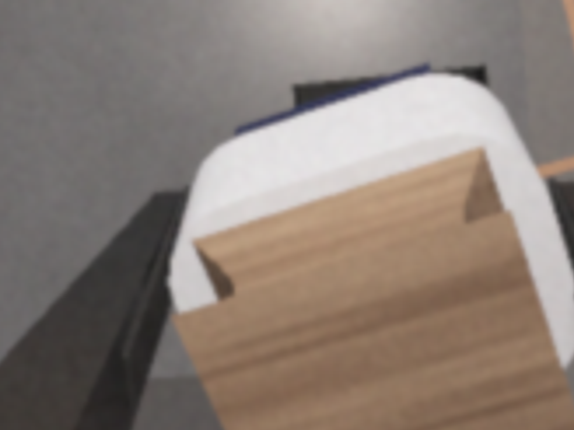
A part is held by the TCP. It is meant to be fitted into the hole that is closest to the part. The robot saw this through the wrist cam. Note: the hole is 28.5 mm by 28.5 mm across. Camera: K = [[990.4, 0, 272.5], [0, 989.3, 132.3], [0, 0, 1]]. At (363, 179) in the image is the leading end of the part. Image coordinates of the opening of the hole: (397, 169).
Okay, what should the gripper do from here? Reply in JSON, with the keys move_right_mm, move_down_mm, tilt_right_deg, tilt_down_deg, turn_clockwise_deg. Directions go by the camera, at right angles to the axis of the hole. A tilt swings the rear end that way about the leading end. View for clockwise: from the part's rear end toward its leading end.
{"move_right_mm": 5.2, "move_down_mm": -0.5, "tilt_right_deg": -1, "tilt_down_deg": -12, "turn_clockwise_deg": 14}
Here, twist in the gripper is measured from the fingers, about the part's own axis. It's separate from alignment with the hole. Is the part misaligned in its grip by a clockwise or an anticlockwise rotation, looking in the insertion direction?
Anticlockwise
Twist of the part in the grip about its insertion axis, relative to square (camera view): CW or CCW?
CCW
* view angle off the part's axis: 24 degrees
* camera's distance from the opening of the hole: 14.9 cm
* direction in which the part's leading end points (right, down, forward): [0.04, -0.36, 0.93]
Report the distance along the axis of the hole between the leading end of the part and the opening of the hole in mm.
Unclear from nearly end-on: about 0 to 15 mm. A look from the side would settle it.
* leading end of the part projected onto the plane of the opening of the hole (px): (362, 172)
